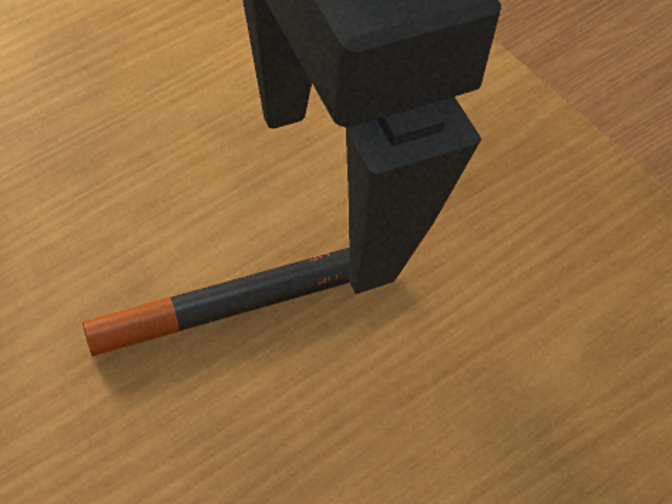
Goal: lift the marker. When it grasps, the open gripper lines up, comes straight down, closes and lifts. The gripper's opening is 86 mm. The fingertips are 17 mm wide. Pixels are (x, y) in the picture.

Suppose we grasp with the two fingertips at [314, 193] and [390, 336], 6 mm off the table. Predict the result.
It's held firmly, and lifts cleanly.
